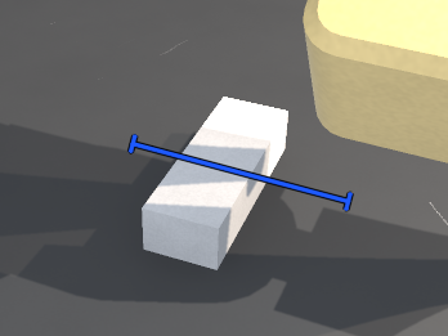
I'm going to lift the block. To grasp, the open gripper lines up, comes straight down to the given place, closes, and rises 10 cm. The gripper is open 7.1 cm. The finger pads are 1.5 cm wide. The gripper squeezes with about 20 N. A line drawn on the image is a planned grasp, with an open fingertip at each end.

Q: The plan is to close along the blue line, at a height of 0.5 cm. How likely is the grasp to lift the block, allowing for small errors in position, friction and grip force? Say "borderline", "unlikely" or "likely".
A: likely
